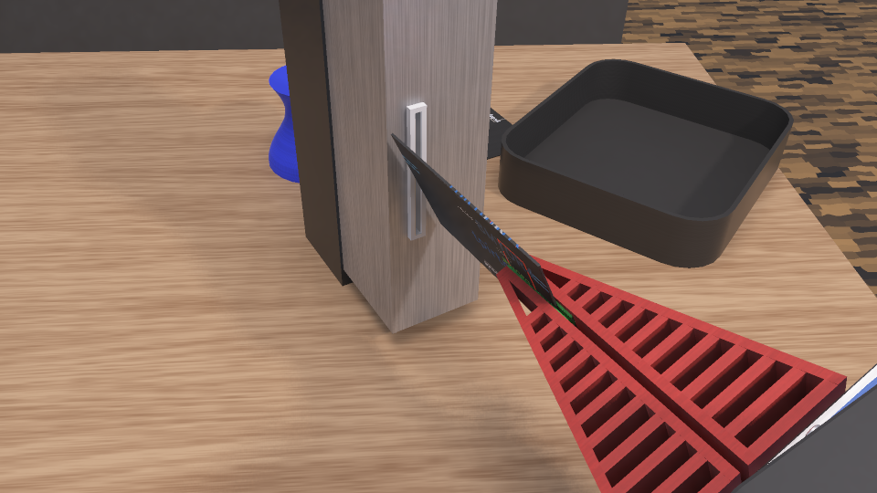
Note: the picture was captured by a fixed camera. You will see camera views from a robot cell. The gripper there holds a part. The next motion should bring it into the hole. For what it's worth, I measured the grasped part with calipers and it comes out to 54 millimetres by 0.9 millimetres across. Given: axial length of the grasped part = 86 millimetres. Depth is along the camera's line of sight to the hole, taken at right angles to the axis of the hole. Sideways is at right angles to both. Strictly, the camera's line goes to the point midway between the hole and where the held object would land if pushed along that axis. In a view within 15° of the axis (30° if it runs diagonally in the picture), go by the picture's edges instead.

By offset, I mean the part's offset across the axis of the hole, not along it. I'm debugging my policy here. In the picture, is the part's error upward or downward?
Downward
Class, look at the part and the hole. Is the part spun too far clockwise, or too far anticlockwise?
anticlockwise
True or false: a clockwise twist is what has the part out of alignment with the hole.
False
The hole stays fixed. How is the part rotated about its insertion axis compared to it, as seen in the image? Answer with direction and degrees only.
counterclockwise 24 degrees
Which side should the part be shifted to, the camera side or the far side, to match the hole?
The camera side, 1 mm.
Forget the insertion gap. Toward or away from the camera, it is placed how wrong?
Too far away from the camera
